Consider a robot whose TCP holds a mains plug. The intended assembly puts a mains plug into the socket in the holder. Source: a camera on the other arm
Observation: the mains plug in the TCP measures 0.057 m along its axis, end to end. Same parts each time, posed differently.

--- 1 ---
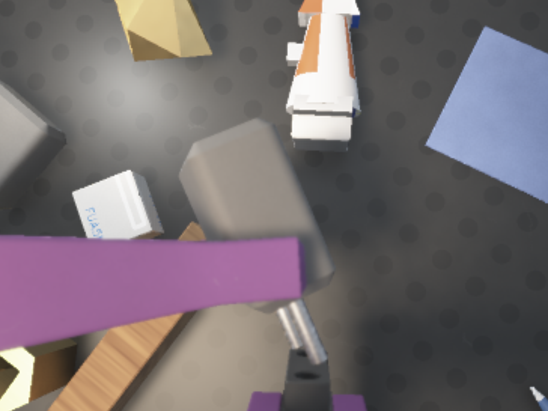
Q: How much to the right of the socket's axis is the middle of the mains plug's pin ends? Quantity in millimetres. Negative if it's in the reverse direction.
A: 0.2
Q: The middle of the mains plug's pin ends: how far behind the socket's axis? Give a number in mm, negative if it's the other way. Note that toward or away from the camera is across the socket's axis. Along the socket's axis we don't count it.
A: -2.7
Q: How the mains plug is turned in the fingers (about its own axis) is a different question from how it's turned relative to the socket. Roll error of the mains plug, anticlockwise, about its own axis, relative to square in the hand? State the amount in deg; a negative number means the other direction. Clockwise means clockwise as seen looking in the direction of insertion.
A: 0.0
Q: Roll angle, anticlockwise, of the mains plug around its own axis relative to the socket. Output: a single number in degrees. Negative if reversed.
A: 17.3
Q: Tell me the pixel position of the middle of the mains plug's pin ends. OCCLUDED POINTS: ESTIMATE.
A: [308, 353]
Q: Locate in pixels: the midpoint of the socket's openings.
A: [307, 363]
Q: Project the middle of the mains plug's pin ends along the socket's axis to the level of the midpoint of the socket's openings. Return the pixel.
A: [308, 366]
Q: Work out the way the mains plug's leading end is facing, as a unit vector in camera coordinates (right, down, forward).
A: [0.39, 0.92, 0.06]

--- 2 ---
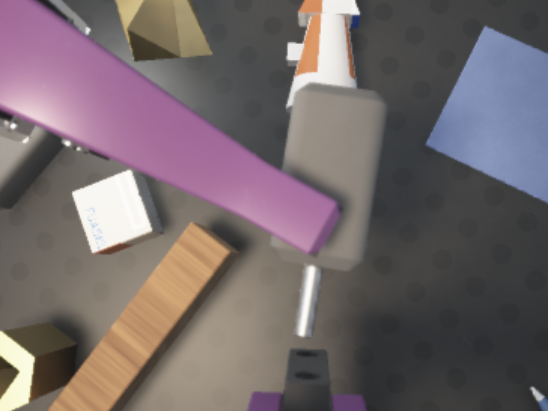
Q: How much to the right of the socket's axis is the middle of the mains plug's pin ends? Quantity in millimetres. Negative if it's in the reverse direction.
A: -1.3
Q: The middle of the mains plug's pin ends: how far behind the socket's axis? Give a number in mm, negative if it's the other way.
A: -3.7
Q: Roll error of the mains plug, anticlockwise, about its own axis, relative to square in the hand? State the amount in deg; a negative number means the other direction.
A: 0.0
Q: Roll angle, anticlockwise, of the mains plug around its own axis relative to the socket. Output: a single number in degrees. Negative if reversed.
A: 0.0
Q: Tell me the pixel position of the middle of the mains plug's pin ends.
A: [303, 330]
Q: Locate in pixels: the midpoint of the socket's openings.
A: [307, 363]
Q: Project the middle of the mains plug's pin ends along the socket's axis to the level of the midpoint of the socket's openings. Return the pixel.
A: [302, 367]
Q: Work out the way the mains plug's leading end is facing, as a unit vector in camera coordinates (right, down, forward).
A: [-0.16, 0.99, -0.02]

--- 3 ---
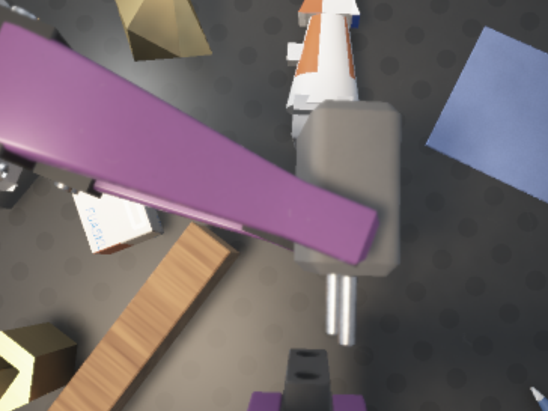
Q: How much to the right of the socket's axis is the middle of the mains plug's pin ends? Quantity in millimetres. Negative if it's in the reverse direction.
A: 8.0
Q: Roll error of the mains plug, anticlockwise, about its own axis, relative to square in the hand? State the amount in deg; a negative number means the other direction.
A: 0.0
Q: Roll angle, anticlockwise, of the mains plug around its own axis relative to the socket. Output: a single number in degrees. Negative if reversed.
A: 7.5
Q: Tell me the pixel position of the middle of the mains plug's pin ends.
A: [339, 339]
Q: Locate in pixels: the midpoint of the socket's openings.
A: [307, 363]
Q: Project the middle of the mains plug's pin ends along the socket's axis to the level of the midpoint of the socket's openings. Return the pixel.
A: [339, 364]
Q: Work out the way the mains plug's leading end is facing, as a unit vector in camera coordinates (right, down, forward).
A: [-0.03, 1.00, -0.06]

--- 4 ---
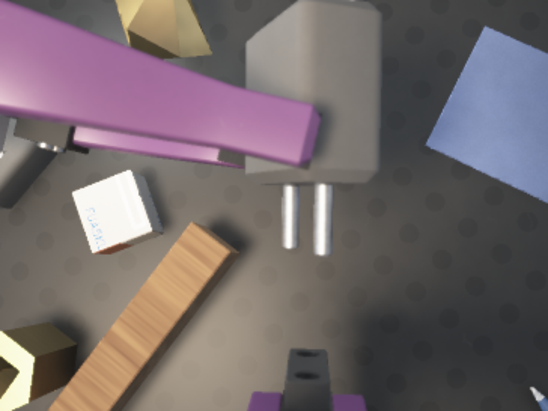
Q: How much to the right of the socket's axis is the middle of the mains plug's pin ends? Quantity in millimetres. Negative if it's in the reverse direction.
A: -1.0
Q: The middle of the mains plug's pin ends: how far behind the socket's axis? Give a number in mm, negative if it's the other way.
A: -2.9
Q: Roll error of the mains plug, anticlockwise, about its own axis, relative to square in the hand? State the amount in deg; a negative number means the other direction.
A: 25.8
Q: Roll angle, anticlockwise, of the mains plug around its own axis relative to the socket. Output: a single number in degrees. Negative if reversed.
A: 25.7
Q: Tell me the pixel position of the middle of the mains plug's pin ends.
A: [305, 252]
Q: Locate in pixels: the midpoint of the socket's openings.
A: [307, 363]
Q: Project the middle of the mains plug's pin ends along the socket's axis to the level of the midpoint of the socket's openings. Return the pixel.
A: [303, 366]
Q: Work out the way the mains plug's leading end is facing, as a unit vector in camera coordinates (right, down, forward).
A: [-0.01, 1.00, 0.04]

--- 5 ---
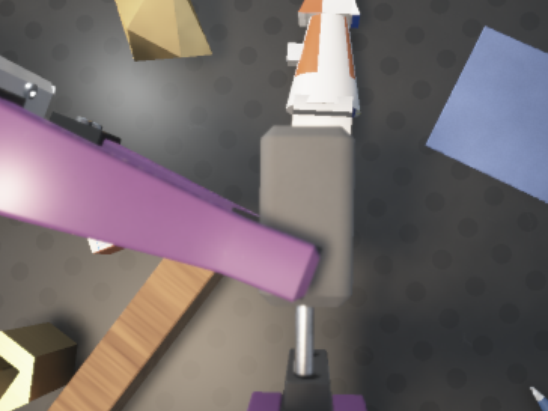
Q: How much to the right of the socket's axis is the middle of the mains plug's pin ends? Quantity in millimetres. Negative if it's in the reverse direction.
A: -1.1
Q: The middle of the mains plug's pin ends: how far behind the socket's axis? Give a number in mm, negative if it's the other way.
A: -2.1
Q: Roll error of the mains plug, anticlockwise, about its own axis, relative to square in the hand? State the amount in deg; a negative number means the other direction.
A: 1.3
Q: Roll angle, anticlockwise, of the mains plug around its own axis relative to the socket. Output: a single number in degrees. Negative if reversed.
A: 0.7
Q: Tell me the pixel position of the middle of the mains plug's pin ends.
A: [303, 363]
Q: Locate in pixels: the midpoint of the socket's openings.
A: [307, 363]
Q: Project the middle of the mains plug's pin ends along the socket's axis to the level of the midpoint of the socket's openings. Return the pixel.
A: [303, 366]
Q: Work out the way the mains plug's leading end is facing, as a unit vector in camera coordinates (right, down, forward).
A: [-0.02, 1.00, 0.00]

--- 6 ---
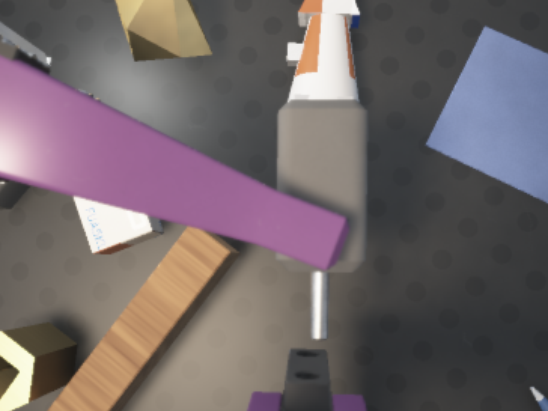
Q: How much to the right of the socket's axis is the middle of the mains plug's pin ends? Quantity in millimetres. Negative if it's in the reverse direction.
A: 2.6
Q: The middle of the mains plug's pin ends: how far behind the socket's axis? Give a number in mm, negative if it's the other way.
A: 3.4
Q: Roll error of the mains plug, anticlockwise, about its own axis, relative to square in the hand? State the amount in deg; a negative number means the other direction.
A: -6.0
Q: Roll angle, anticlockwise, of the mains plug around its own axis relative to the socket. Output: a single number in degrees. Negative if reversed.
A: -0.2
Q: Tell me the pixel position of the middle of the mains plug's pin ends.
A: [318, 332]
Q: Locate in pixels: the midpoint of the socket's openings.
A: [307, 363]
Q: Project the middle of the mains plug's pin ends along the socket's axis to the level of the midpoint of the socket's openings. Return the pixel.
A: [318, 360]
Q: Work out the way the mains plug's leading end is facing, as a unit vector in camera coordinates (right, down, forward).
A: [-0.02, 1.00, -0.02]

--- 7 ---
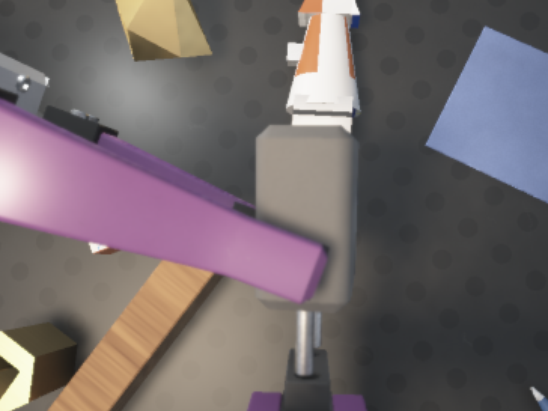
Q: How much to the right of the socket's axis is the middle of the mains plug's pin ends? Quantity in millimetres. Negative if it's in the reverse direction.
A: 0.2
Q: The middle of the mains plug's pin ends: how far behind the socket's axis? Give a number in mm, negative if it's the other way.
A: -2.3
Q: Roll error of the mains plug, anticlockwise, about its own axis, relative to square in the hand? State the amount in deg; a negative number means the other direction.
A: -6.4
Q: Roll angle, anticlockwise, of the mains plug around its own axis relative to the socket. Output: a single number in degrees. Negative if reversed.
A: -6.4
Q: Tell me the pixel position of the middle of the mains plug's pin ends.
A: [308, 359]
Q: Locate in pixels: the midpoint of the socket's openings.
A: [307, 363]
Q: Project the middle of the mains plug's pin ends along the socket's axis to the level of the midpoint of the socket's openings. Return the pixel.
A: [308, 366]
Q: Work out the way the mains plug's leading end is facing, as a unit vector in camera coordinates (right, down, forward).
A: [-0.01, 0.99, 0.11]

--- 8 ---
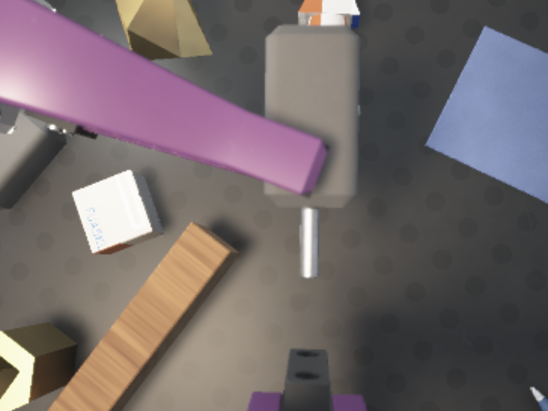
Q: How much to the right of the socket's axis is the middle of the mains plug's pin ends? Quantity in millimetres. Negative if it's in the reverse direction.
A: 0.0
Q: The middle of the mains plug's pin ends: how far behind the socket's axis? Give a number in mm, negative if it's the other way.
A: 0.0
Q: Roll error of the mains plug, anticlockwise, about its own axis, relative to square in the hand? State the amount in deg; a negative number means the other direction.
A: 0.0
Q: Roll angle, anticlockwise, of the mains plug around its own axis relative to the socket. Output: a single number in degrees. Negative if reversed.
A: 0.0
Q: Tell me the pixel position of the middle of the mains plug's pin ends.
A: [309, 273]
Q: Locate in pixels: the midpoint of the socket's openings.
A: [307, 363]
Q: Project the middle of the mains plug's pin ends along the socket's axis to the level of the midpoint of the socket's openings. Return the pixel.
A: [307, 363]
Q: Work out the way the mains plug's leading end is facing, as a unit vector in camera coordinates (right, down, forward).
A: [-0.01, 1.00, 0.03]
